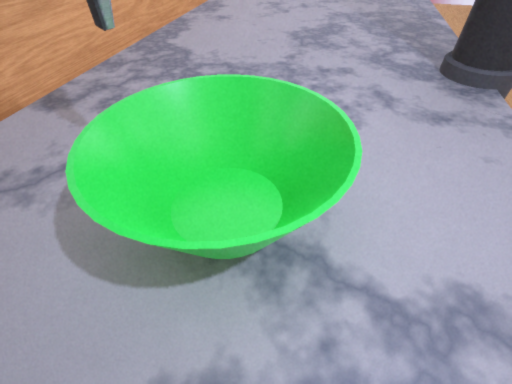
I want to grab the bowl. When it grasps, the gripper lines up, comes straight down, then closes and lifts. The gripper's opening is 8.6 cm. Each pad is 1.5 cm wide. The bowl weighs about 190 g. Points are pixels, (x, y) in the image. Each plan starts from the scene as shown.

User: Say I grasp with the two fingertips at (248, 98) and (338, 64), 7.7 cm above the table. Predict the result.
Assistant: The fingers miss it, and close on air.

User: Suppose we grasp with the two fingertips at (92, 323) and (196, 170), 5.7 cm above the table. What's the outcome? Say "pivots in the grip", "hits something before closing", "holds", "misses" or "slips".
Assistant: pivots in the grip
